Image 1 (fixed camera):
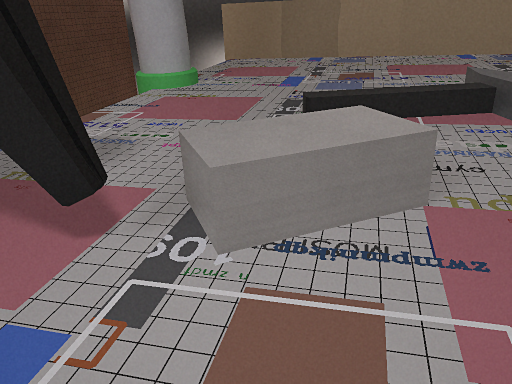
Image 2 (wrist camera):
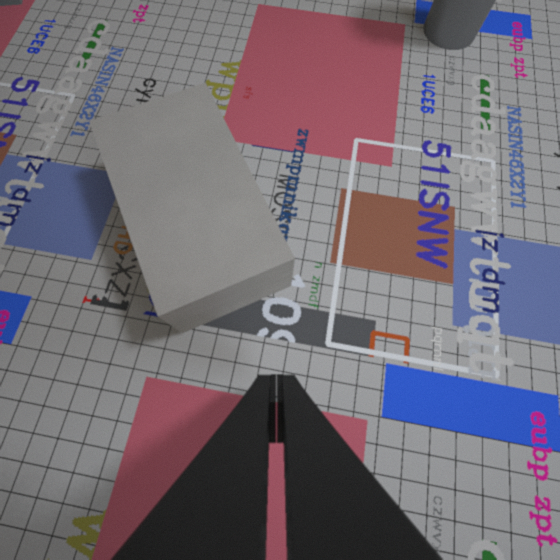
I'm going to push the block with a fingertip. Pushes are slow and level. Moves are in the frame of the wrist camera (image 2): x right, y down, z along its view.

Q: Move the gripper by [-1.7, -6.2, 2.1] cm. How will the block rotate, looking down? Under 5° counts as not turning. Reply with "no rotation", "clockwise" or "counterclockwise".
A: counterclockwise

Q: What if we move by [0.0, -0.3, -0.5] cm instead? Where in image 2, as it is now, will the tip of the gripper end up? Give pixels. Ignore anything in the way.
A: [276, 388]

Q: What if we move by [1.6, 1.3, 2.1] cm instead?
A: [310, 404]
